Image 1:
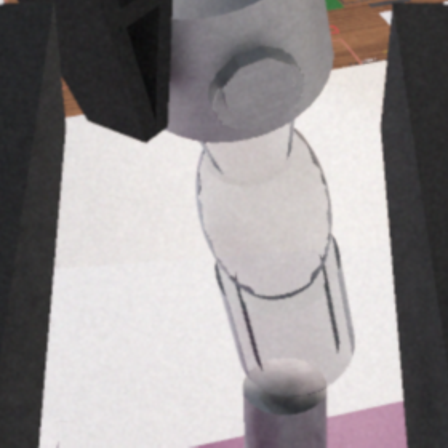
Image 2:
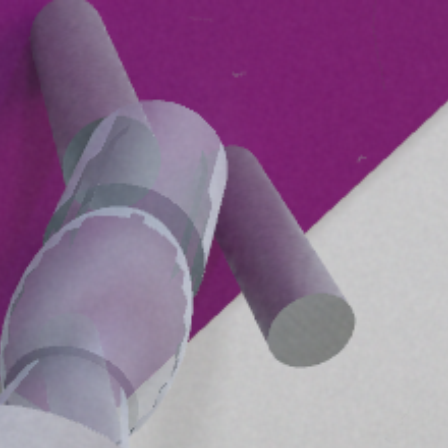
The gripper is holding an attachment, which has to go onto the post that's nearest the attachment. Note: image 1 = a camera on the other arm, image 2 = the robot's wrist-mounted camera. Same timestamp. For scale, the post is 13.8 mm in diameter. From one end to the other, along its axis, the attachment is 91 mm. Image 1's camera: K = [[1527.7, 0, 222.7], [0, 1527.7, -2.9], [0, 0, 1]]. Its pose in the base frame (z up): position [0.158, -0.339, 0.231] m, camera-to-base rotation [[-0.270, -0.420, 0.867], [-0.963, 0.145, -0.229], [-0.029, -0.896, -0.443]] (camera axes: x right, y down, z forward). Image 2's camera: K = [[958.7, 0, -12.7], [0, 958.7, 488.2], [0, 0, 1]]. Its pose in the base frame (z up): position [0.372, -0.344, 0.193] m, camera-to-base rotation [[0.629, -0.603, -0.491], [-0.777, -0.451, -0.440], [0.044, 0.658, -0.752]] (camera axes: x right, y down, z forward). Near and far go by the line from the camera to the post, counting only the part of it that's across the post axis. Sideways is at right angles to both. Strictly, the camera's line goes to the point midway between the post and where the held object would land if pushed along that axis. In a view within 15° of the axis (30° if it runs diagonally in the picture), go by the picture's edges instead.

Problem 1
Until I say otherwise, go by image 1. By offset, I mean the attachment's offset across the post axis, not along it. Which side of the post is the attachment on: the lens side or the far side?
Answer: the far side
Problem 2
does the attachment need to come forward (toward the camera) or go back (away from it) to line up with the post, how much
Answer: forward, 4.8 mm
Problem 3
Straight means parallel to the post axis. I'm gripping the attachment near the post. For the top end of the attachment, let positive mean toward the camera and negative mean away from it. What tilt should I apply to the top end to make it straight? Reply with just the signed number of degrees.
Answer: -18
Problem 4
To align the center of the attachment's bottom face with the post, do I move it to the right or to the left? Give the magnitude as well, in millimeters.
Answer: 2.0 mm left
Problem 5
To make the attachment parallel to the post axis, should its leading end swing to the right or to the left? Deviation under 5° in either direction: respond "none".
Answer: left
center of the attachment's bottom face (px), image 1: [296, 345]
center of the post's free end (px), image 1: [284, 386]
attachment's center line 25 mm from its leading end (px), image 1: [275, 255]
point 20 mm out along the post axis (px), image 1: [283, 286]
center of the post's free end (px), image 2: [111, 165]
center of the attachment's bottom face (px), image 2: [154, 171]
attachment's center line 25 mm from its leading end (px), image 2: [118, 267]
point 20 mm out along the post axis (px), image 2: [134, 230]
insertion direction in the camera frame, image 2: [-0.04, -0.66, 0.75]
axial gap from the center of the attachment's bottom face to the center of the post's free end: 4.5 mm
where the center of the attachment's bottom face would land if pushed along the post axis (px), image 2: [148, 157]
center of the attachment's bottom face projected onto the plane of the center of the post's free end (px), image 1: [296, 366]
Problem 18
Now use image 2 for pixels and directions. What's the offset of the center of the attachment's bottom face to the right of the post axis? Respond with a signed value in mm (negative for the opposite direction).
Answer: 5.0
